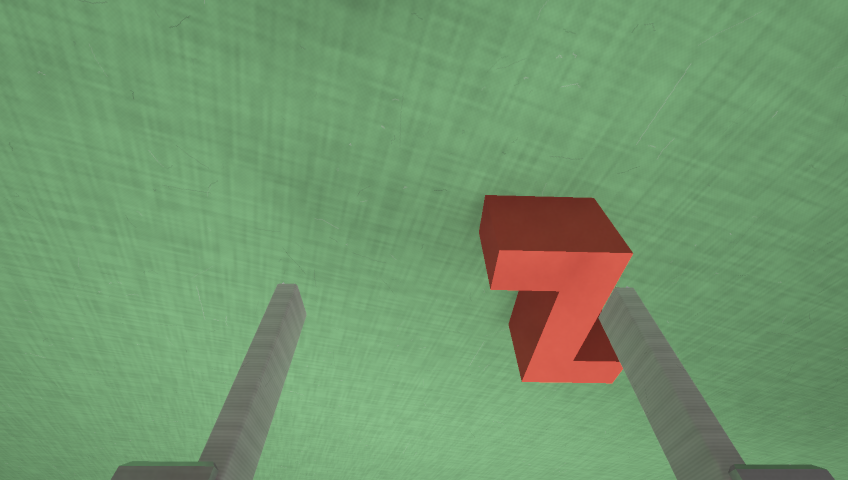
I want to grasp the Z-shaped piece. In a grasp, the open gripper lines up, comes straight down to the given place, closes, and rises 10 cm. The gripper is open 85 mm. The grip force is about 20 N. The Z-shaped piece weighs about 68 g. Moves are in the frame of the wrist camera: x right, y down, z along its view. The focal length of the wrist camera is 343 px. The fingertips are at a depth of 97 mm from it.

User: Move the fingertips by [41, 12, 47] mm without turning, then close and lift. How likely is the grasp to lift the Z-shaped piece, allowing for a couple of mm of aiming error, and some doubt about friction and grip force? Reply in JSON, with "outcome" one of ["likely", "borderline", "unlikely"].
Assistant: {"outcome": "likely"}

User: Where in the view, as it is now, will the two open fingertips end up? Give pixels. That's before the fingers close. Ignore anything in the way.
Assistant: [441, 306] and [643, 308]

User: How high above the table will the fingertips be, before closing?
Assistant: 20 mm

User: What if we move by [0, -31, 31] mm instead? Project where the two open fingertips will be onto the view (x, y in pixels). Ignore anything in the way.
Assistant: [333, 198] and [560, 201]
